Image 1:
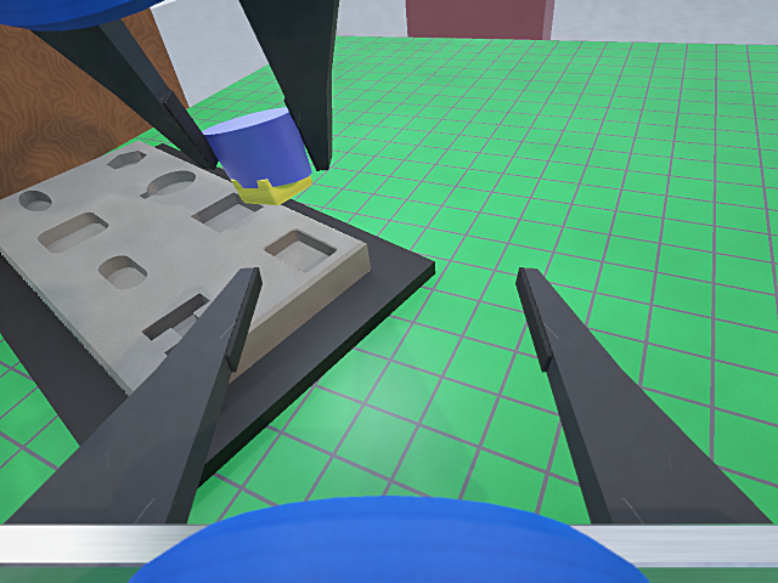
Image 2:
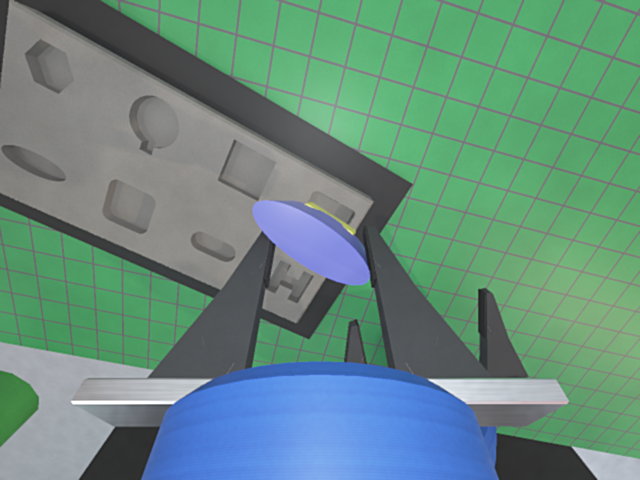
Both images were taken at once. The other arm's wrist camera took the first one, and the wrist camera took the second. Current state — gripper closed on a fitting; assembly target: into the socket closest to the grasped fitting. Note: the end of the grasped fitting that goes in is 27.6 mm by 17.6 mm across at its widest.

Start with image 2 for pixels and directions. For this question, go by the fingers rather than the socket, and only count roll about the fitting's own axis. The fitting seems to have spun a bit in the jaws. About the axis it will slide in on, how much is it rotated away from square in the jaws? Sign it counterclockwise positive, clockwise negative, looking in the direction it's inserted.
-30°
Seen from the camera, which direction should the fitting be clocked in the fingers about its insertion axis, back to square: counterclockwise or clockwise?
counterclockwise
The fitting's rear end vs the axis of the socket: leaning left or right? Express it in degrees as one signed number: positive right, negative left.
-14
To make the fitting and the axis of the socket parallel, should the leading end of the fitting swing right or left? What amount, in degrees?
14 degrees left
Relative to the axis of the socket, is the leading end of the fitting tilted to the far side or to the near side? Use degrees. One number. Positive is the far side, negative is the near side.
8
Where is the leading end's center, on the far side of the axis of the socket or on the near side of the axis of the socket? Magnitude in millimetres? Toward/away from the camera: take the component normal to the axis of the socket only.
0 mm
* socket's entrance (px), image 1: (299, 248)
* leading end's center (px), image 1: (277, 193)
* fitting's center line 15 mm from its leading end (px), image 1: (259, 156)
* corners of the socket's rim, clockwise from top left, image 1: (262, 248), (294, 227), (337, 249), (305, 272)
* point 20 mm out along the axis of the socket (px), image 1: (287, 207)
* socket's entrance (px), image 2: (328, 214)
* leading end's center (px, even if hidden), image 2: (325, 229)
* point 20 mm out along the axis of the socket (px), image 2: (329, 225)
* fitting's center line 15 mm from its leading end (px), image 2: (317, 235)
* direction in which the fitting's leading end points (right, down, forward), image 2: [0.25, -0.24, 0.94]
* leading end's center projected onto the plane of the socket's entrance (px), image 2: (324, 214)
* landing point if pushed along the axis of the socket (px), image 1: (294, 248)
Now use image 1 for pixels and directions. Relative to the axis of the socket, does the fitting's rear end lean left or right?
left
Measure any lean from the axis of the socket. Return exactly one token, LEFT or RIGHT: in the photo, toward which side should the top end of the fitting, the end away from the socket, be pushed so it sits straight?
RIGHT
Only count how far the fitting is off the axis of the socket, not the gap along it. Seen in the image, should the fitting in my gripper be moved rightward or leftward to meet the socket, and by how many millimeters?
Rightward, 2 mm
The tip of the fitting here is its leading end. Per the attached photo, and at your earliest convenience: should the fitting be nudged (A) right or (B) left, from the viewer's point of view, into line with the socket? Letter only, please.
A
